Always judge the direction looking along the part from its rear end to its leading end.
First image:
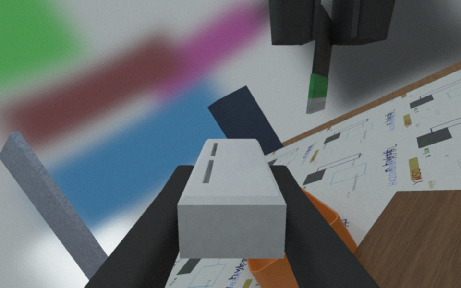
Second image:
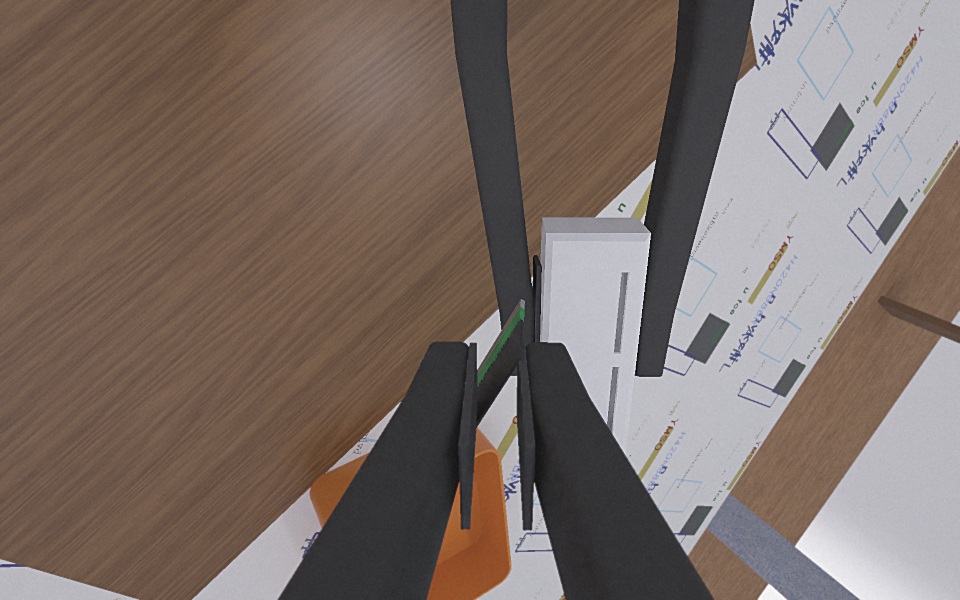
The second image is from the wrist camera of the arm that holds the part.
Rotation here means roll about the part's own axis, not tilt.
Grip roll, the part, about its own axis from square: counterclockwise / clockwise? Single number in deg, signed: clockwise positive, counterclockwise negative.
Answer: 28
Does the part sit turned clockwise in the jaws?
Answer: Yes
